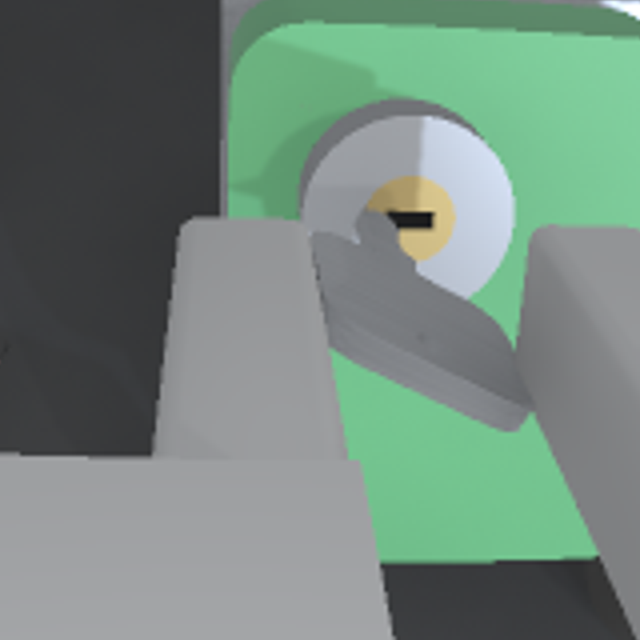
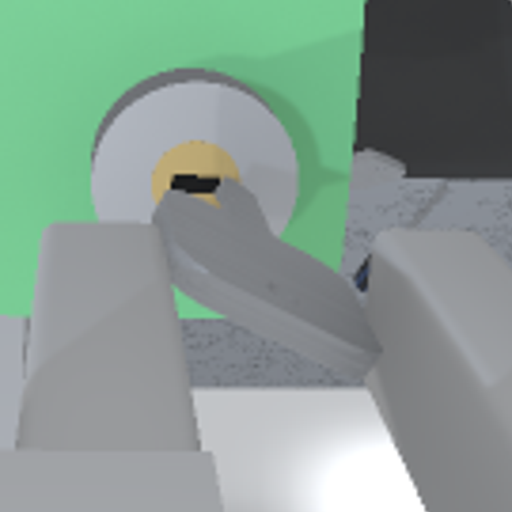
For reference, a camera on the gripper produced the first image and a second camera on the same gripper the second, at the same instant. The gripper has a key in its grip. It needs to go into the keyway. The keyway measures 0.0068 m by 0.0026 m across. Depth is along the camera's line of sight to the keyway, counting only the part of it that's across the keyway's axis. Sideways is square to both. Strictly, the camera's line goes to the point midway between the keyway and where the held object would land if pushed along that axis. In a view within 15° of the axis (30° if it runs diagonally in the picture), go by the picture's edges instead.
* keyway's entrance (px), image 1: (409, 220)
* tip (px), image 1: (376, 219)
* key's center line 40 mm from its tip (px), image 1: (423, 351)
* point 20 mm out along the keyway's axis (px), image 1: (434, 277)
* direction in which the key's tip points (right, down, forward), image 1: [0.00, -0.39, 0.92]
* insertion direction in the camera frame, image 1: [0.00, -0.39, 0.92]
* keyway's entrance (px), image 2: (195, 184)
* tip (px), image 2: (227, 185)
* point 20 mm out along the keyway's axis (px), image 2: (210, 233)
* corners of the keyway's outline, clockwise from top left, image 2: (171, 174), (220, 175), (219, 193), (171, 192)
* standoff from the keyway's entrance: 0 mm
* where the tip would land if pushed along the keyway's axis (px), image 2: (227, 185)
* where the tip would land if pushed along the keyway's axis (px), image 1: (376, 219)

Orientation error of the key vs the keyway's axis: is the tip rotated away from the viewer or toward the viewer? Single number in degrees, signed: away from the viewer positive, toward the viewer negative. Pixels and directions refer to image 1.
0

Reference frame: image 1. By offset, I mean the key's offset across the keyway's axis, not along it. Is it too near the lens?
Yes

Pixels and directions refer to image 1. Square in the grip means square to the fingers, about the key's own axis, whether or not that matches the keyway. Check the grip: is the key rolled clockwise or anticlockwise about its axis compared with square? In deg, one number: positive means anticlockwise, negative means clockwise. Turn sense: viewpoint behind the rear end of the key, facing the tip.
-26

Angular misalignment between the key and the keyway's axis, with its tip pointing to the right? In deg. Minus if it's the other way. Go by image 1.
0

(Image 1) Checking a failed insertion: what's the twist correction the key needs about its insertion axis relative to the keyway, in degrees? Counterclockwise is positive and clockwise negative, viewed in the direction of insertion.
26°

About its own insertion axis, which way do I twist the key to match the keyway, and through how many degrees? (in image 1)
Counterclockwise, through 26 degrees.
